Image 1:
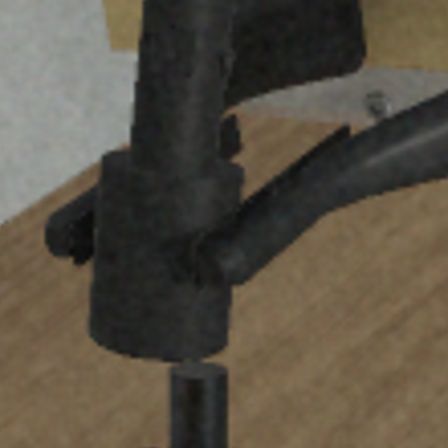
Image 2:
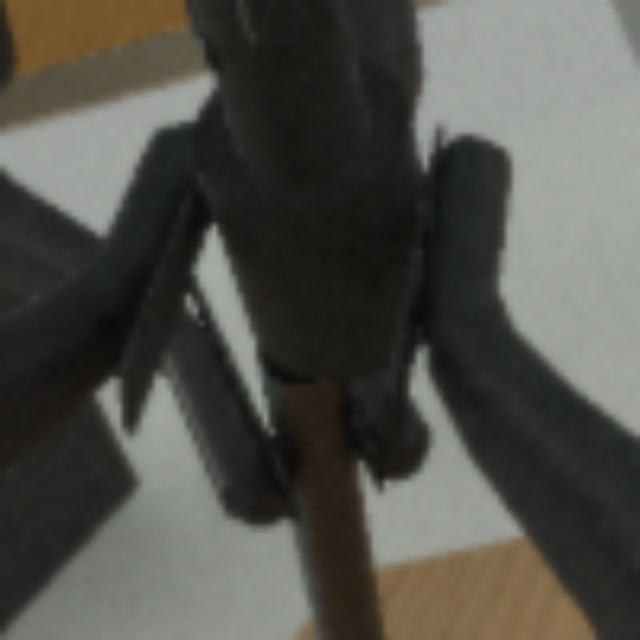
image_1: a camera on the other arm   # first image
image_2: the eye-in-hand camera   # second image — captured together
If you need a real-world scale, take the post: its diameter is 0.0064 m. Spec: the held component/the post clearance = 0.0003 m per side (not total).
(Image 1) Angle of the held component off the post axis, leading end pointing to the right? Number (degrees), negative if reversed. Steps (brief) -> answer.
Leading end at (157, 338)
30 mm back along its center line: (183, 57)
If it were straight, that would be at (162, 54)
The difference has a component of 21.3 px to the right
At about 9.75 px/mm, that's 21.3 / 9.75 = 2.2 mm
Its rear end leans asin(2.2 / 30) = 4° that way, so its leading end points to the left
Answer: -4
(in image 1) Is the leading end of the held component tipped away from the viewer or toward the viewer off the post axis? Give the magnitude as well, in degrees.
away, 3 deg
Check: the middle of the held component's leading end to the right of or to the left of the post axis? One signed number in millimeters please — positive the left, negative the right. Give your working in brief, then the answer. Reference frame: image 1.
Leading end at (157, 338), post at (198, 369)
Gap along the axis ≈ 3.3 mm
Pushed straight on, it lands at (157, 368)
Its miss has a component of 40.9 px to the left
Scale that way ≈ 9.35 px/mm
Offset = 40.9 / 9.35 = 4.4 mm
Answer: +4.4
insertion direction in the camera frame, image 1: [-0.04, 1.00, 0.09]
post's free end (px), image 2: (299, 350)
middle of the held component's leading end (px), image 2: (347, 300)
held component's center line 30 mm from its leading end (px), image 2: (268, 9)
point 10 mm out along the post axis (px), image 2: (285, 267)
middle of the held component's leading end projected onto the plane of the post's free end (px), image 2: (351, 326)
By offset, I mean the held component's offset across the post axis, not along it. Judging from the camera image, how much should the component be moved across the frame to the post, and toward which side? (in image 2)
4.1 mm toward the left
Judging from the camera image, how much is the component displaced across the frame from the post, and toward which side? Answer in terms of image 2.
4.1 mm toward the right
